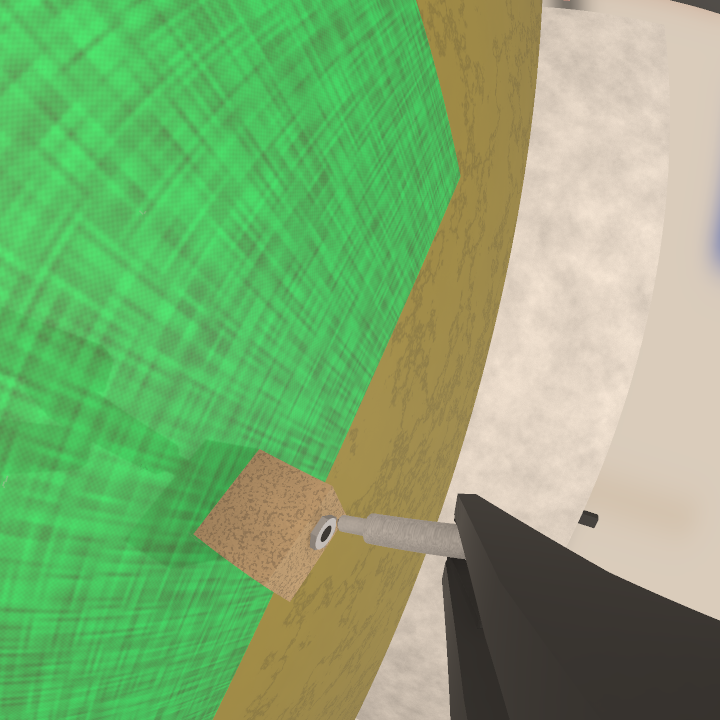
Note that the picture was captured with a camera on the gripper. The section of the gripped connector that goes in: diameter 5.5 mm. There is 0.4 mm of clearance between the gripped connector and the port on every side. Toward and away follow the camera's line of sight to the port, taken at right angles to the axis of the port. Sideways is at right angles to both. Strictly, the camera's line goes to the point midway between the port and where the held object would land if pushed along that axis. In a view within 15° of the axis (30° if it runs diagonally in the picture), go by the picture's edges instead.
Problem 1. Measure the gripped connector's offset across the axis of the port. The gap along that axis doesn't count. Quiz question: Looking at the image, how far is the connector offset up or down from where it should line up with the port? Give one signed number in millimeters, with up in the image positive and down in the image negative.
+5.4 mm

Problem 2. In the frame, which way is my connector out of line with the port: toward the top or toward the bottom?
top

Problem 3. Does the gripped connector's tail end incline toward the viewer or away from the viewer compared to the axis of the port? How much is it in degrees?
13 degrees toward

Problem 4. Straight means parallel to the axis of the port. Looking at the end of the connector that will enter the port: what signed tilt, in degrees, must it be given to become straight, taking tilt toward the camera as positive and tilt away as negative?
13°

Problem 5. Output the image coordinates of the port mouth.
x=326, y=533

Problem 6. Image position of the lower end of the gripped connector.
x=340, y=522

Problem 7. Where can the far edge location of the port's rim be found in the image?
x=329, y=535

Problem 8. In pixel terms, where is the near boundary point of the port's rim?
x=322, y=532

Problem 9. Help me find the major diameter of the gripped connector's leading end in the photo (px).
12

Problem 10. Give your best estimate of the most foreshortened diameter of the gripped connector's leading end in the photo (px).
6

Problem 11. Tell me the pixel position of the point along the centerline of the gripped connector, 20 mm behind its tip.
x=397, y=532

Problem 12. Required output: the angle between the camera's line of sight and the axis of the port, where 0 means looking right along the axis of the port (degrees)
69

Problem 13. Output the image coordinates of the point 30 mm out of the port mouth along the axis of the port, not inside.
x=408, y=574

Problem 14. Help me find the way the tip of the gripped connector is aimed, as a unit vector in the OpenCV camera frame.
[-0.86, 0.05, 0.51]

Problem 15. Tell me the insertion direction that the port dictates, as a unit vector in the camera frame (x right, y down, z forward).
[-0.85, -0.27, 0.44]

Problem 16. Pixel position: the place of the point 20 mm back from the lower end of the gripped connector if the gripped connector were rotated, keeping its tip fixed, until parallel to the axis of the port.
x=396, y=549

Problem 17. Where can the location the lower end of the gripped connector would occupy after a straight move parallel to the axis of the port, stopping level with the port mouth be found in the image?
x=330, y=517
